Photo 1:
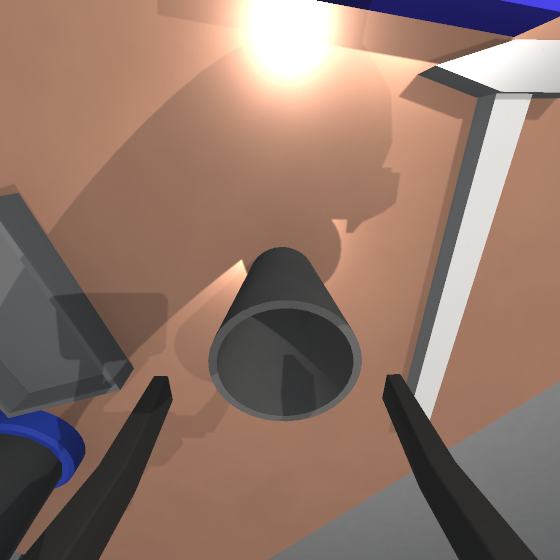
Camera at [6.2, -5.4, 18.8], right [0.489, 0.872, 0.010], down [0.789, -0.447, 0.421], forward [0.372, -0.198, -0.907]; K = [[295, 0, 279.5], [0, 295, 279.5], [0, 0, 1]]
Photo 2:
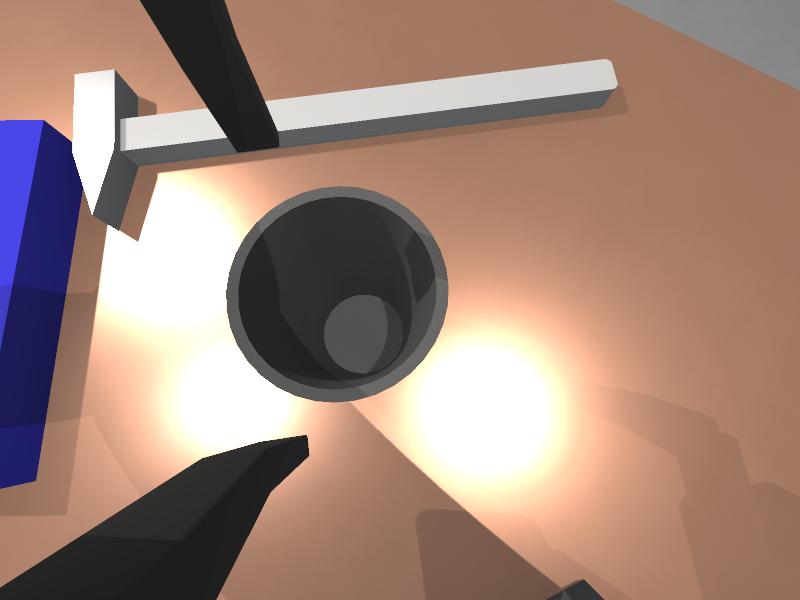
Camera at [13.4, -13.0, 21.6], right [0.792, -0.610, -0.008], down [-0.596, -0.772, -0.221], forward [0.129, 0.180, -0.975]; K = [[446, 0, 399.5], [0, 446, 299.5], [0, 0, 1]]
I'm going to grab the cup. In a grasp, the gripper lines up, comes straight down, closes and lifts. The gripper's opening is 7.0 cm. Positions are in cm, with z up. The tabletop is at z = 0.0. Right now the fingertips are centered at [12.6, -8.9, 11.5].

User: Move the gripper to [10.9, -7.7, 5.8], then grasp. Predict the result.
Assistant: A finger catches its edge, and pushes it aside.

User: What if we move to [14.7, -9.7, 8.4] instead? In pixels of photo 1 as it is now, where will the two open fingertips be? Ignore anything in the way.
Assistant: [208, 373] and [361, 372]

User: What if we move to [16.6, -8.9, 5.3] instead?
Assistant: [250, 351] and [373, 350]

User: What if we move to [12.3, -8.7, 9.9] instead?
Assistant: [185, 345] and [372, 344]
